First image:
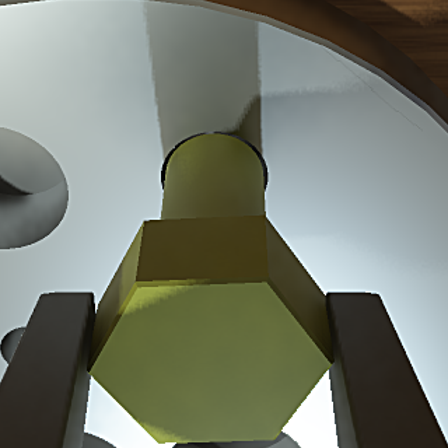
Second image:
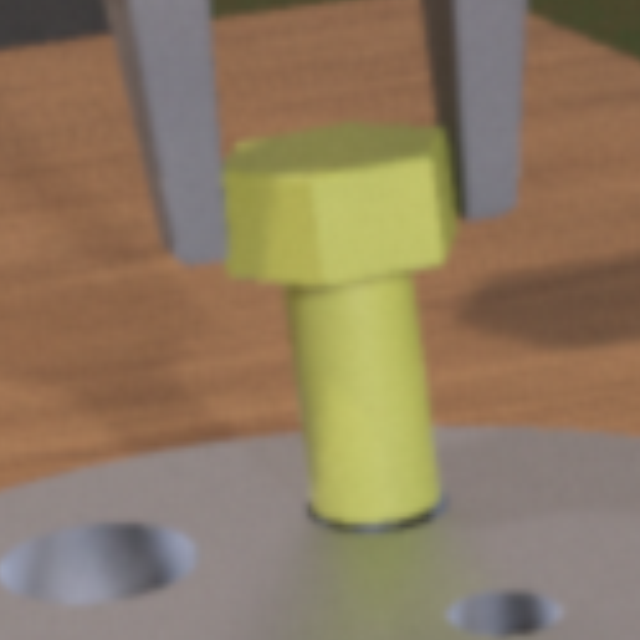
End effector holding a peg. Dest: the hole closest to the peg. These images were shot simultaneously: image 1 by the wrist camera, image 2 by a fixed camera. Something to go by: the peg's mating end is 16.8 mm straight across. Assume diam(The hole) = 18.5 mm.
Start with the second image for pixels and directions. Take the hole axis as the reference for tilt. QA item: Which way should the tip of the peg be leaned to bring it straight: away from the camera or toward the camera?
The tip should be leaned 2° away from the camera.

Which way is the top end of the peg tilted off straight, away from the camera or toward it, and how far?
Away from the camera, 2 degrees

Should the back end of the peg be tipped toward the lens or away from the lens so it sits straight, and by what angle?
Toward the lens, 2°

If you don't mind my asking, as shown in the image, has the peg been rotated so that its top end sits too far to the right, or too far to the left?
Its top end sits 2° too far to the left.

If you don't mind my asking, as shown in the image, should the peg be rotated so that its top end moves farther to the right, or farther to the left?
Its top end should move 2° farther to the right.

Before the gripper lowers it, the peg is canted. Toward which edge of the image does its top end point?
Left
